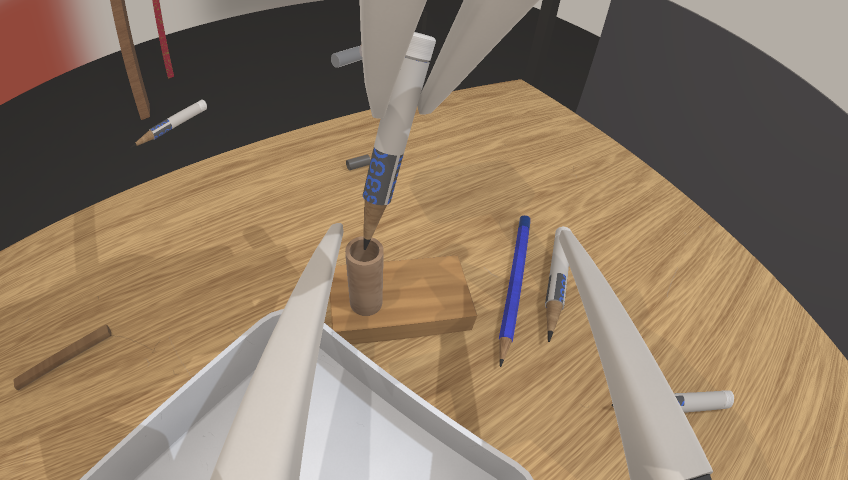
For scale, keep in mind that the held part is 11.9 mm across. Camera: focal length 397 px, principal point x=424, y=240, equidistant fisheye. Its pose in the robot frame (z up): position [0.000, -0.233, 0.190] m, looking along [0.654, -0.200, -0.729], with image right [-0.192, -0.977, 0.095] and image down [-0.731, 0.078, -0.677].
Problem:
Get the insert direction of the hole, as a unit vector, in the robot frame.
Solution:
[0.00, 0.00, -1.00]

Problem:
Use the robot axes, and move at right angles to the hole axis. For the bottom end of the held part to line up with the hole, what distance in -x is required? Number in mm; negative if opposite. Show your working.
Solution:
Move right ≈ -0.1 mm, along [-0.08, -1.00, 0.00]
Move away from the camera ≈ 0.5 mm, along [1.00, -0.08, 0.00]
x: -0.1 × -0.08 + 0.5 × 1.0 = 0.5 mm
Answer: -0.5

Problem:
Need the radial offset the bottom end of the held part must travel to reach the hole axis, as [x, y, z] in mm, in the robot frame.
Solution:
[0.5, 0.1, 0.0]

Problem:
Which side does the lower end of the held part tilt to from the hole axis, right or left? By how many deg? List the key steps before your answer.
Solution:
Lower end at x=364, y=249
50 mm back along its center line: x=390, y=142
If it were straight, that would be at x=363, y=155
The difference has a component of 28.2 px right
At about 2.73 px/mm, that's 28.2 / 2.73 = 10.3 mm
Its rear end leans asin(10.3 / 50) = 12° that way, so its lower end points left
Answer: left, 12°

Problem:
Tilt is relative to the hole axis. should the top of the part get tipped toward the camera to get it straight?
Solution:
yes
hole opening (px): x=364, y=250
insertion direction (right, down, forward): [-0.10, 0.68, 0.73]
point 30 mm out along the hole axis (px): x=363, y=199
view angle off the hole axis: 41°
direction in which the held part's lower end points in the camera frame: [-0.27, 0.82, 0.51]
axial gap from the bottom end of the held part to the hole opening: 1.2 mm
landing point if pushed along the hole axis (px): x=364, y=251
